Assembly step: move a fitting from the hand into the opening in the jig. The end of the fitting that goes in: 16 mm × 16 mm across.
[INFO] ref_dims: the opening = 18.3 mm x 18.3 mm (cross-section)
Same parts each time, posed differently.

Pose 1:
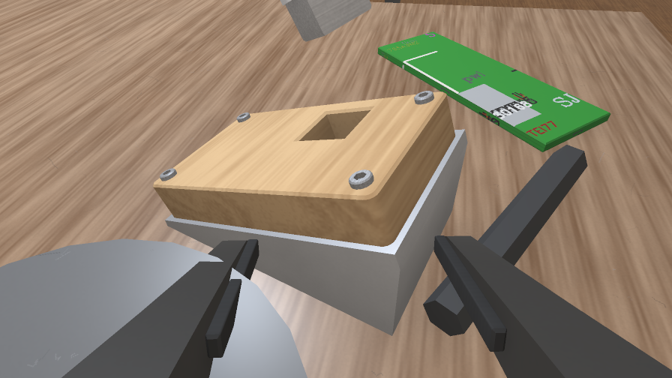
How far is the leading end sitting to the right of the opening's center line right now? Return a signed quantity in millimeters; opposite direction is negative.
10.6
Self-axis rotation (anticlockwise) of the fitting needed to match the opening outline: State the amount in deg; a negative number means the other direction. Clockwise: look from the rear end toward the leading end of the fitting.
30
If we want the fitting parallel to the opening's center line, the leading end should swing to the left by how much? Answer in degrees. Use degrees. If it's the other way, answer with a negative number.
7
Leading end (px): (336, 26)
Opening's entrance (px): (333, 123)
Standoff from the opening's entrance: 27.0 mm

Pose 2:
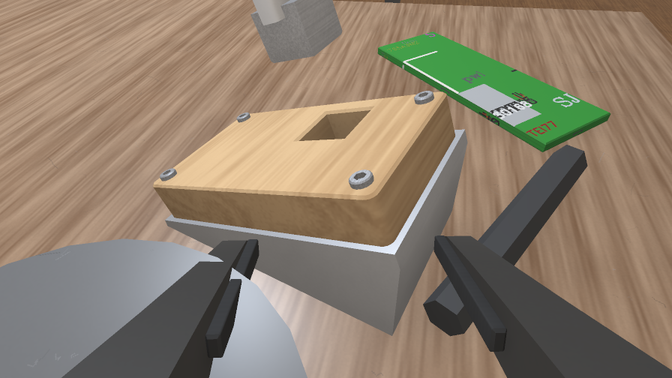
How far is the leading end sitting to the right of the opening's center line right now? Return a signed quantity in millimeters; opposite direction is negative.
0.7
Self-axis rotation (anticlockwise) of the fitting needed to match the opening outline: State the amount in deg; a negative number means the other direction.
1
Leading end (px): (307, 48)
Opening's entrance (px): (333, 123)
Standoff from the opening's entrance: 23.8 mm

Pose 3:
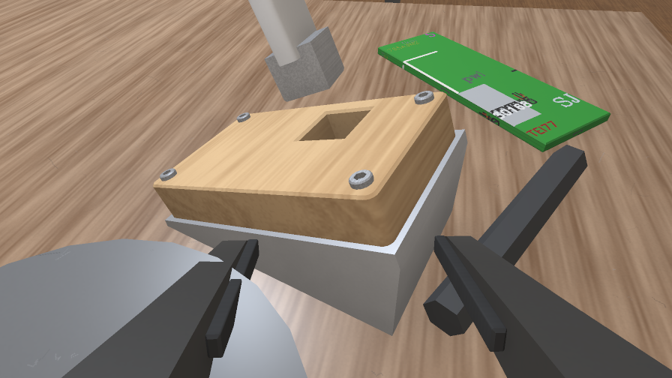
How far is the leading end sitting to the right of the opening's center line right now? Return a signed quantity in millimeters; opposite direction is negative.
-1.0
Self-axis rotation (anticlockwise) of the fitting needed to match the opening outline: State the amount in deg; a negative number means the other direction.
-14
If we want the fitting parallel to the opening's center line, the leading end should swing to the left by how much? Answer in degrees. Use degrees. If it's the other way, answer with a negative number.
3
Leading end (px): (315, 85)
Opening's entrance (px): (333, 123)
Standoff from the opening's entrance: 11.5 mm

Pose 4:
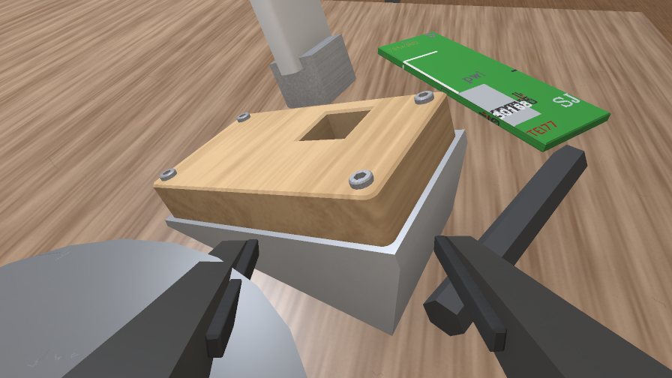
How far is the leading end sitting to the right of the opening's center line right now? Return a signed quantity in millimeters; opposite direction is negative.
0.0
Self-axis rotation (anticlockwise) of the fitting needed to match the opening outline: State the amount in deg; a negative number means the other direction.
0
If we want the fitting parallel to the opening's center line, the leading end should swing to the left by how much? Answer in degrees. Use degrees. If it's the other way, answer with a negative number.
0
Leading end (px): (322, 94)
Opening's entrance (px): (333, 123)
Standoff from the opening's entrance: 10.1 mm
